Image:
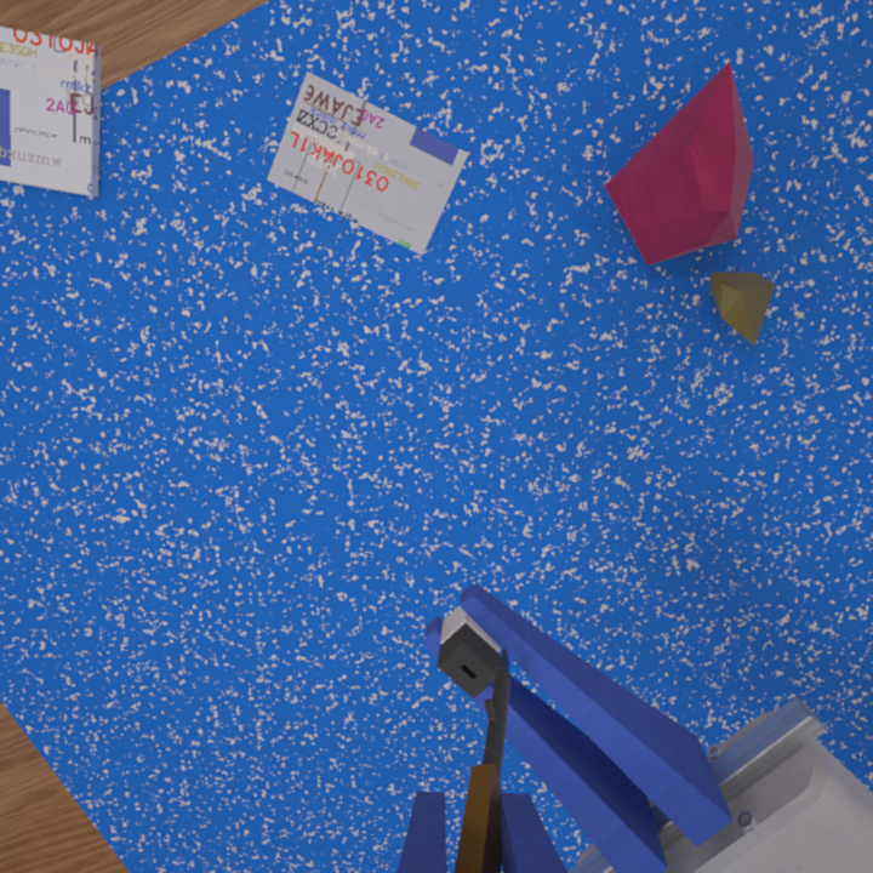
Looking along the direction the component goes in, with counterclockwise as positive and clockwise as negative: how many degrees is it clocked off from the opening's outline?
-32°

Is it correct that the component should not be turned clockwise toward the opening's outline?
Yes

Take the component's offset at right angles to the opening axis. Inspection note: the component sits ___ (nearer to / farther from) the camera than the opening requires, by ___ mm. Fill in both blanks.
Nearer to, 6 mm

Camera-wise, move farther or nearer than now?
Farther

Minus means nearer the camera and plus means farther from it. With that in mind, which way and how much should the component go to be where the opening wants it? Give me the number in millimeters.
+6 mm

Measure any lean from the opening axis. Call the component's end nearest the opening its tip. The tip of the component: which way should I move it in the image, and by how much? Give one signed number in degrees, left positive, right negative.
5°

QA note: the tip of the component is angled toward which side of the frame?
Right

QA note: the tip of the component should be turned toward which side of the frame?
Left

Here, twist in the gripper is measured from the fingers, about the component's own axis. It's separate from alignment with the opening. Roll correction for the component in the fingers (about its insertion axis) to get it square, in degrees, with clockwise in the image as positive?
15°

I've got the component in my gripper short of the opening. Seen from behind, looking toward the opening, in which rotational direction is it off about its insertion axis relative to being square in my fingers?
Counter-clockwise

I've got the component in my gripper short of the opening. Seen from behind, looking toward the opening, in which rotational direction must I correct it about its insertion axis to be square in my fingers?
Clockwise

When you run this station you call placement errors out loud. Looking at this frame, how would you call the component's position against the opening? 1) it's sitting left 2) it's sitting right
2

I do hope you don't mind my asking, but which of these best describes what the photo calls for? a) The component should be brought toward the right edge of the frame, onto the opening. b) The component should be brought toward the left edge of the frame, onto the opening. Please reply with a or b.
b
